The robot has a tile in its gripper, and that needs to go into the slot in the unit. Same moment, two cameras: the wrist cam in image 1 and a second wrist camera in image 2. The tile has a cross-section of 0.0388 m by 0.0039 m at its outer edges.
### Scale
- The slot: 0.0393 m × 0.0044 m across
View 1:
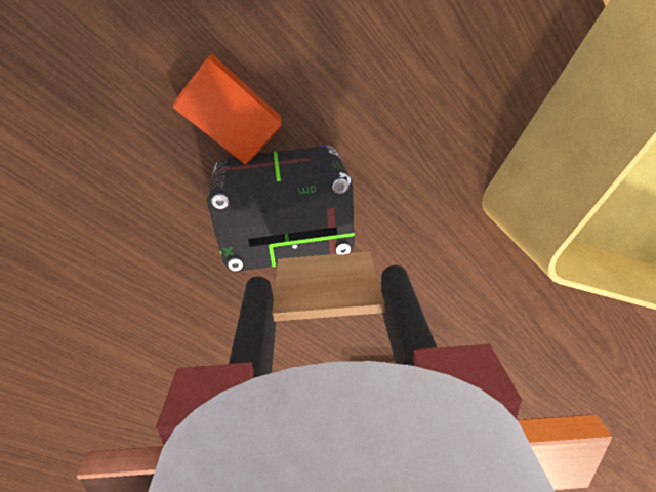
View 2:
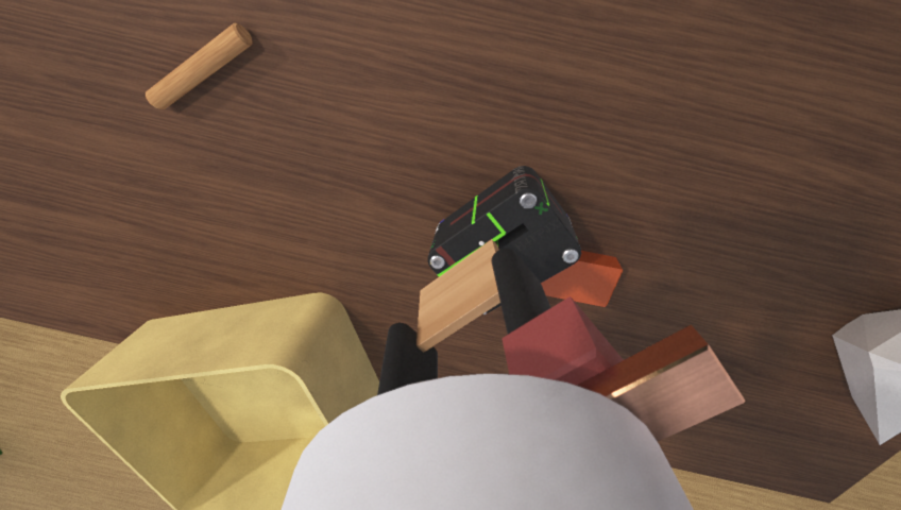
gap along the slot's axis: 11.2 mm
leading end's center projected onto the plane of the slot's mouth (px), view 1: (320, 244)
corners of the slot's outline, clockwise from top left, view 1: (247, 238), (337, 226), (338, 234), (249, 246)
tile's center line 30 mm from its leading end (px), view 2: (461, 312)
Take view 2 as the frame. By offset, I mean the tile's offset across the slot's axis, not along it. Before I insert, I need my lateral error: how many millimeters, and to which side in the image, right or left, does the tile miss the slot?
12.4 mm, left
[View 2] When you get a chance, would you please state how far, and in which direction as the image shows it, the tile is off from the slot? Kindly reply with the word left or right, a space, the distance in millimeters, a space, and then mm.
left 12.4 mm
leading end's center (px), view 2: (457, 268)
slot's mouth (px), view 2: (488, 251)
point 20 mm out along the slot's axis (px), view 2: (487, 275)
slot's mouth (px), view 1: (293, 236)
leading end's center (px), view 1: (324, 258)
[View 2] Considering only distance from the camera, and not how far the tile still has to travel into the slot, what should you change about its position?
Move it closer to the camera
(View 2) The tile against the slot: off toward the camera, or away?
away
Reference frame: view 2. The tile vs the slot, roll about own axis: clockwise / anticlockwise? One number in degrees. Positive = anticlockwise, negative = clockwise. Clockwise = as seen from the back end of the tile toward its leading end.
0
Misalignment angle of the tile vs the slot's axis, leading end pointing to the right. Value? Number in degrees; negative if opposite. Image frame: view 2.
-7
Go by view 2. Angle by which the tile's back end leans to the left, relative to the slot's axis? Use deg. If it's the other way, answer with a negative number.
-7
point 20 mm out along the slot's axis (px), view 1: (297, 264)
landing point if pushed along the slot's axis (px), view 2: (460, 255)
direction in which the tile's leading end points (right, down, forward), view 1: [-0.02, -0.50, 0.87]
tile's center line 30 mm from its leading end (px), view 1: (327, 303)
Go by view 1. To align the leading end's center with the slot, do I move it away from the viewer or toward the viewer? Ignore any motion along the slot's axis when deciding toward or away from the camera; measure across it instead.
toward
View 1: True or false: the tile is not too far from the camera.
False
